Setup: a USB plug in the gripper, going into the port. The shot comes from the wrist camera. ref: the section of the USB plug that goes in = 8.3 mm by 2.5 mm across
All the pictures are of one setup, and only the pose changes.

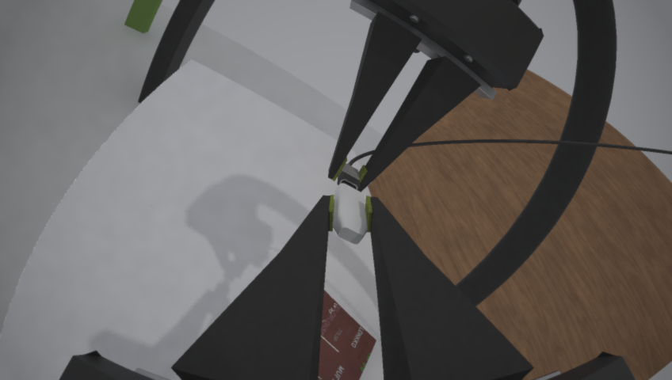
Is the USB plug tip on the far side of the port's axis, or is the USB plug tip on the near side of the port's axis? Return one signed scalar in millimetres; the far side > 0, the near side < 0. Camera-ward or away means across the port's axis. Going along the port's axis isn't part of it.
0

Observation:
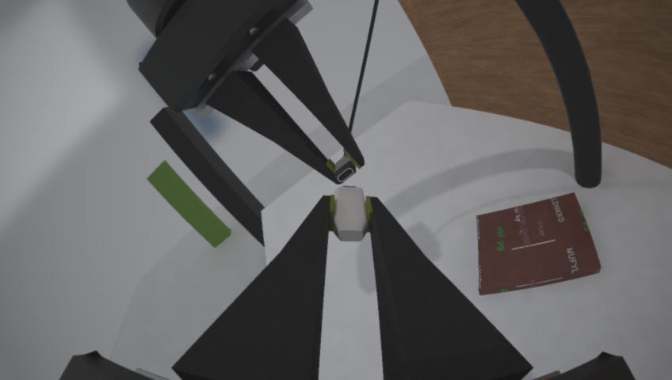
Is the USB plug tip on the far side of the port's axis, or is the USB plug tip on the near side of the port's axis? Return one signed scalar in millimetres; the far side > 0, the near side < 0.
4

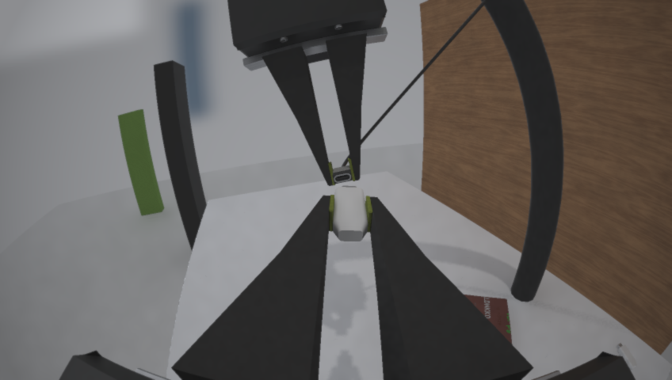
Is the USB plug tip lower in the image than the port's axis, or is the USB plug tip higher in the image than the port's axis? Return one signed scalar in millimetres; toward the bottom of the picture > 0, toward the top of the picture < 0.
1

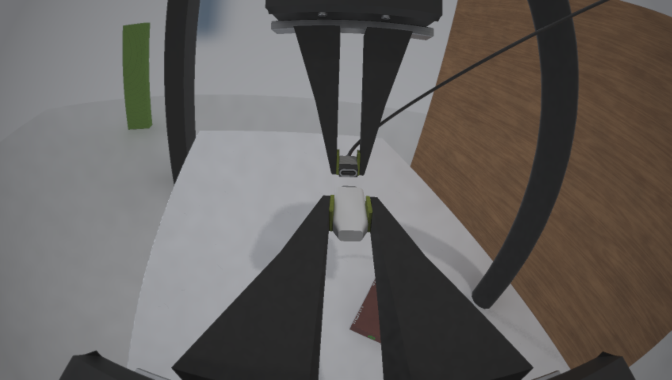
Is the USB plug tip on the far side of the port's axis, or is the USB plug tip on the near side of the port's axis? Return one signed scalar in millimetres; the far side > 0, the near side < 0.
0

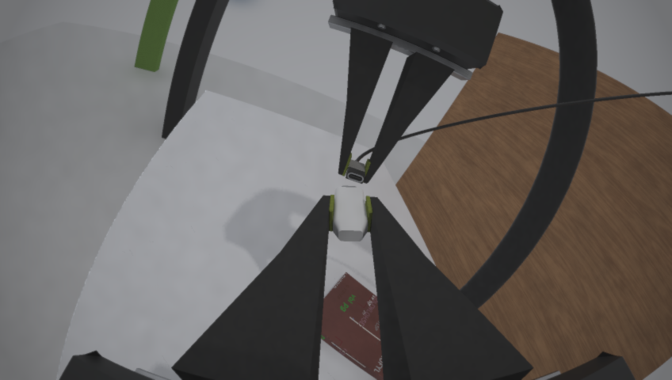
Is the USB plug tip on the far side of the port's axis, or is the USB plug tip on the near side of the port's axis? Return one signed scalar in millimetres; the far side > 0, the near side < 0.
-5

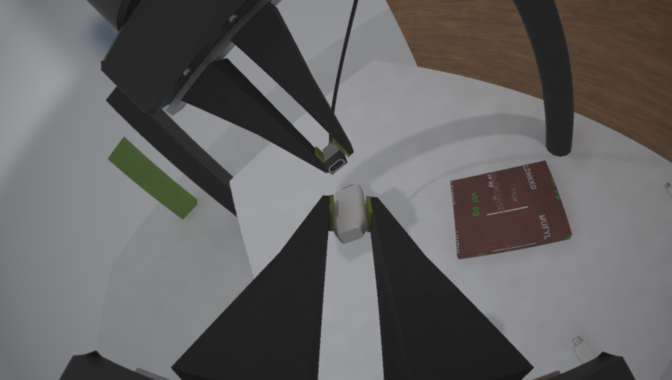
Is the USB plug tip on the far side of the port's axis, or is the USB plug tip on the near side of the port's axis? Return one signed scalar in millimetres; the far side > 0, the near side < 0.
8

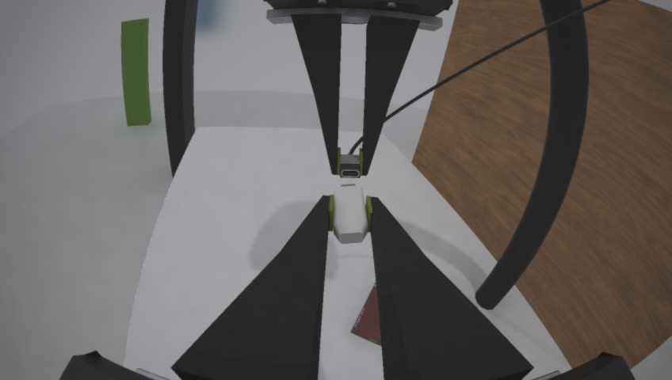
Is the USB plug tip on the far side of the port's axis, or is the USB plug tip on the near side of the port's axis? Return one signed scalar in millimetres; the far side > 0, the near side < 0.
3
